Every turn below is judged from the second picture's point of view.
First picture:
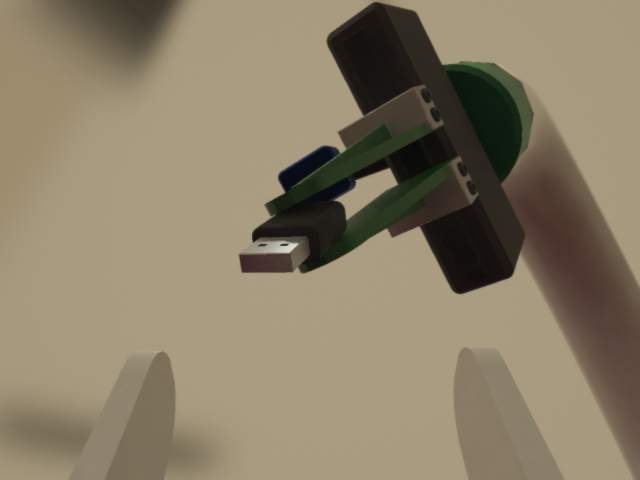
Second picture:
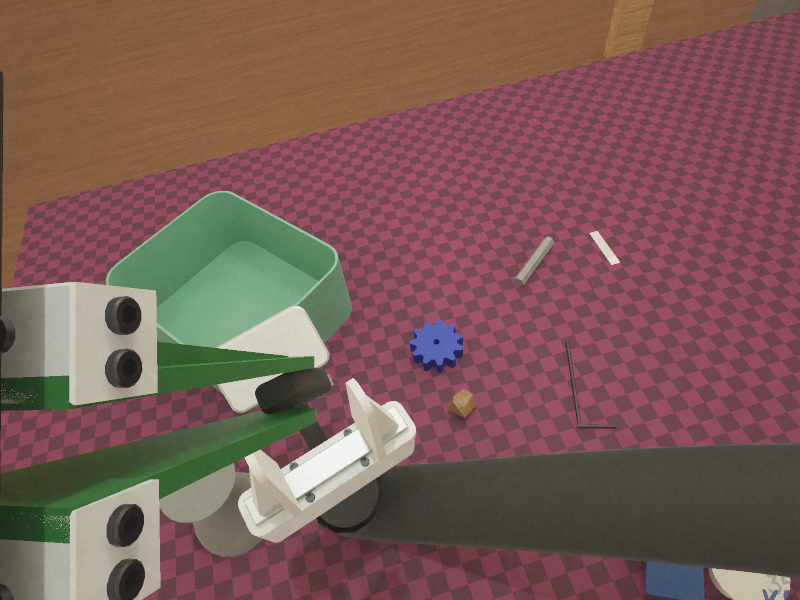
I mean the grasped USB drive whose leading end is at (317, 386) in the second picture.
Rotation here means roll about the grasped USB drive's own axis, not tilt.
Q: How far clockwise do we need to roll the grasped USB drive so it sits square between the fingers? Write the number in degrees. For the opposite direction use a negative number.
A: +23
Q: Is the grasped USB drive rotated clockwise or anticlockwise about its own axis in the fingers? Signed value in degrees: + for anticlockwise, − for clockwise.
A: +23
